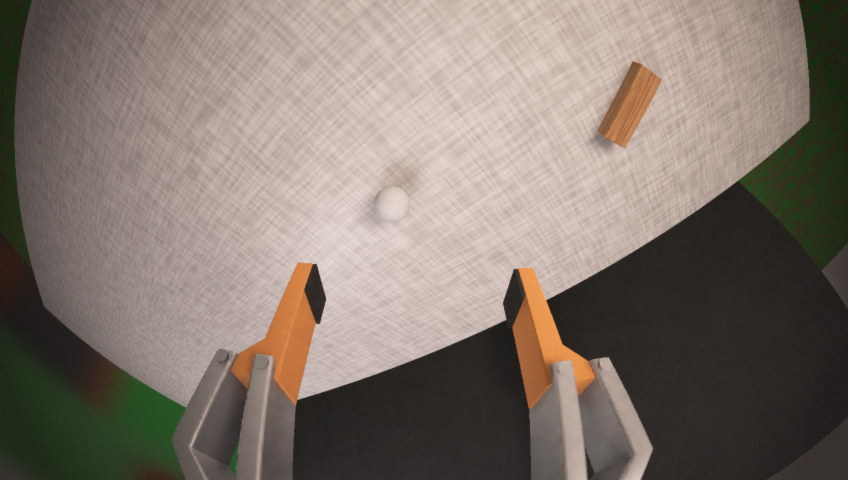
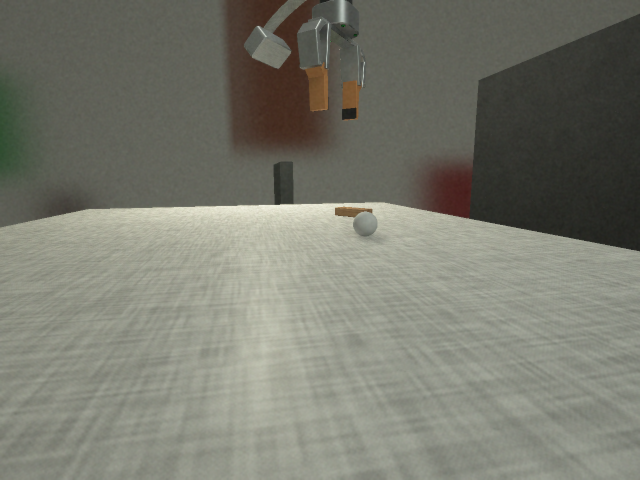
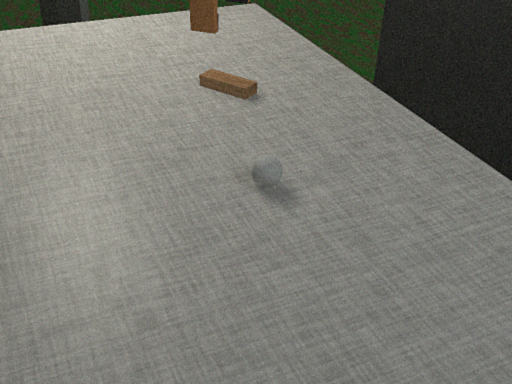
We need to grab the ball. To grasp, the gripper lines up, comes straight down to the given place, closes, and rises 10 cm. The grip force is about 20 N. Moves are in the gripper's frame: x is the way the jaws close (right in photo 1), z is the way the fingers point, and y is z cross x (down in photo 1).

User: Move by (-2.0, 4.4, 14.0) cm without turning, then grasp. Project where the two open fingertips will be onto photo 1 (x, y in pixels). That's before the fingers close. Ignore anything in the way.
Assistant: (347, 193) and (439, 194)

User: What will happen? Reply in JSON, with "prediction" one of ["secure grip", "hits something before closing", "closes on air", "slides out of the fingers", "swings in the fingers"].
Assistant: {"prediction": "secure grip"}
